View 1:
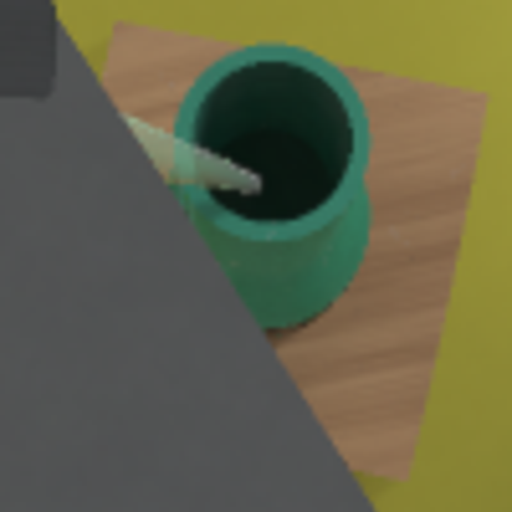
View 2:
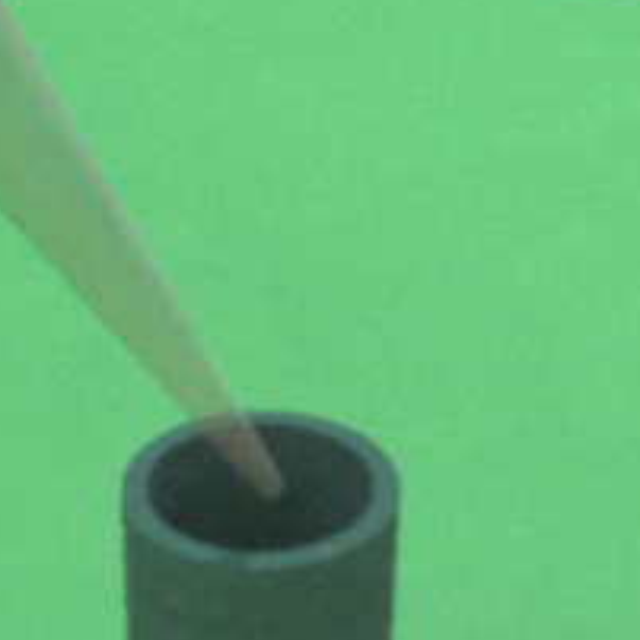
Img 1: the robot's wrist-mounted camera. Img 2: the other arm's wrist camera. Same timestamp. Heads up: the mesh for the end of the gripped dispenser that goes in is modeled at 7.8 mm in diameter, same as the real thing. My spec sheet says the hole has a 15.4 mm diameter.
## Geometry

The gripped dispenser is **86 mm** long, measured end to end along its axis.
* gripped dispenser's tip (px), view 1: (255, 183)
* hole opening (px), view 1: (271, 141)
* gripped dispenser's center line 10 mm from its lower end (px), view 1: (199, 168)
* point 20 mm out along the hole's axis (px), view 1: (274, 105)
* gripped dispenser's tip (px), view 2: (272, 489)
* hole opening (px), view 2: (259, 485)
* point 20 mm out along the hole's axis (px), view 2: (261, 219)
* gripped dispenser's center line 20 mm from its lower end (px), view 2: (126, 291)
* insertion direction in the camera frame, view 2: [0.07, 0.77, 0.64]
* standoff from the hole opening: 2.8 mm
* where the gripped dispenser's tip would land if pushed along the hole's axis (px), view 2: (272, 524)
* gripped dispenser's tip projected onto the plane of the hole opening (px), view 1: (254, 187)

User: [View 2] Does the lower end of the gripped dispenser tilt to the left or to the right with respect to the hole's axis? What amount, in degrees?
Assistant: 26 deg right

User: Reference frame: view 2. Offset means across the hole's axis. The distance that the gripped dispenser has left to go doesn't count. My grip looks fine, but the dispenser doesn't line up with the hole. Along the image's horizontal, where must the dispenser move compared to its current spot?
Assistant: To the left of it.

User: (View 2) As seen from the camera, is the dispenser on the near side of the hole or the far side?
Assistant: near

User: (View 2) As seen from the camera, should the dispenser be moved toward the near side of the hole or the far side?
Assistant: far

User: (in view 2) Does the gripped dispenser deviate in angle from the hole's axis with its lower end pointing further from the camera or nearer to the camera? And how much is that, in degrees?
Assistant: 14 deg further

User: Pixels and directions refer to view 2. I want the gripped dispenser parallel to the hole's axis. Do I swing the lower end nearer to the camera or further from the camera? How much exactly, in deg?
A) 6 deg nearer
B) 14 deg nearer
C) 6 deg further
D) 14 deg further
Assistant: B

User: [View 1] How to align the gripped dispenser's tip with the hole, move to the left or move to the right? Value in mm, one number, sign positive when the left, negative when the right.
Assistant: -1.8

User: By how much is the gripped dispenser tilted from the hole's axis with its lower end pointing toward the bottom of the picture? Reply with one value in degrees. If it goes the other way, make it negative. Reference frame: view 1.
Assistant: 3

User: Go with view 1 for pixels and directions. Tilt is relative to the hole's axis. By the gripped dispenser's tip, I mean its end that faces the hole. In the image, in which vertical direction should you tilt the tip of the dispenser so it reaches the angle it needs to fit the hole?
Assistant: Up
